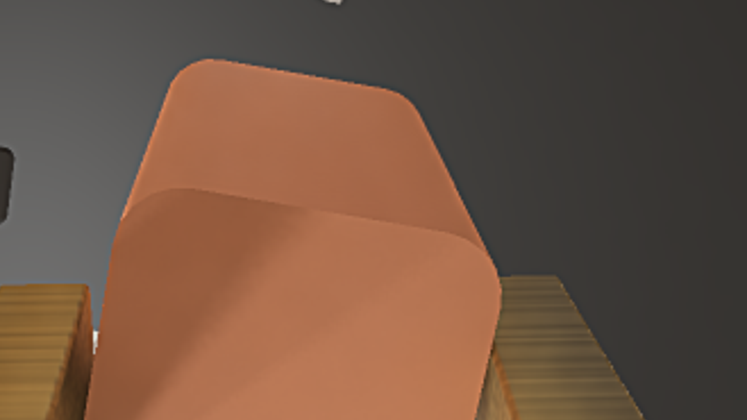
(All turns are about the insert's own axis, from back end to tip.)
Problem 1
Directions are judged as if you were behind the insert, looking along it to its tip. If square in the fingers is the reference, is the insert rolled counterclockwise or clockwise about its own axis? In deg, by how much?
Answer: clockwise, 11°
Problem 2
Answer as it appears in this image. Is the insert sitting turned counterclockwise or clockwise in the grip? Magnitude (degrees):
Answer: clockwise, 11°
